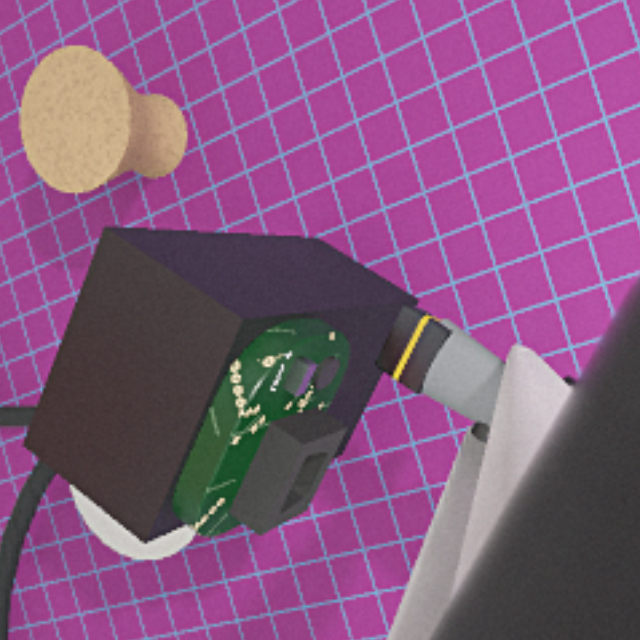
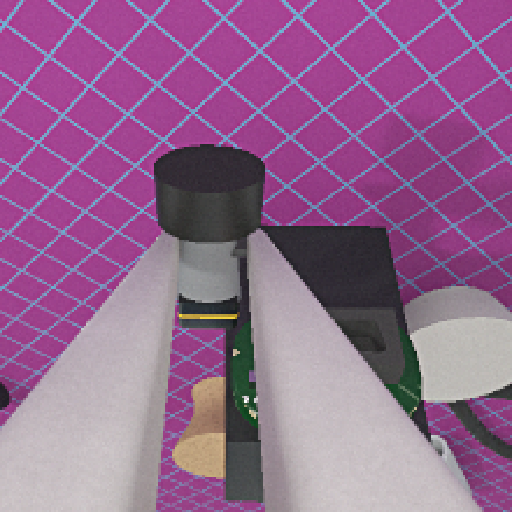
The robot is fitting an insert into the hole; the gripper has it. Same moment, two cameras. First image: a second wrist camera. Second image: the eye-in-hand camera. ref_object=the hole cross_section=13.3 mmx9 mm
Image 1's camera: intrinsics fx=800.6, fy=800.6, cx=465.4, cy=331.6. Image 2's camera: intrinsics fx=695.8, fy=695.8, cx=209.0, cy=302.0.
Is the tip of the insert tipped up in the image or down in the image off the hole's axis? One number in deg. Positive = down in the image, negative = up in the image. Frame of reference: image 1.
-1

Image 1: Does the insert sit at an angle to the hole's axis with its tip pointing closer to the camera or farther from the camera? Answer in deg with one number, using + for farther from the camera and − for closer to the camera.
2
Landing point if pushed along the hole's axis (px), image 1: [388, 326]
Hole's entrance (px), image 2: [354, 335]
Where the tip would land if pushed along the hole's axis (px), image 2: [208, 320]
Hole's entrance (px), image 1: [305, 480]

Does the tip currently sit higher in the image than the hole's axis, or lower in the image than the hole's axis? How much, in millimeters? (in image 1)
Higher, 32 mm

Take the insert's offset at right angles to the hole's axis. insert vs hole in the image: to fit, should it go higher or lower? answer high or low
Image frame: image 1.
low
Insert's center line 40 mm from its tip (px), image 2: [209, 181]
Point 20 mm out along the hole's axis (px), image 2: [371, 276]
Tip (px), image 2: [208, 314]
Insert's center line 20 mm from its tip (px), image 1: [489, 392]

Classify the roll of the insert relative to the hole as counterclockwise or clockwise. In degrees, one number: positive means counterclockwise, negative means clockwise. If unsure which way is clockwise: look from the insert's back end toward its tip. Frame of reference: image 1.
0
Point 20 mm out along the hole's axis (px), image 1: [390, 541]
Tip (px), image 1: [399, 333]

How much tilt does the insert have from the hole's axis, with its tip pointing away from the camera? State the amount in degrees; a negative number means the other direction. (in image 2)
2
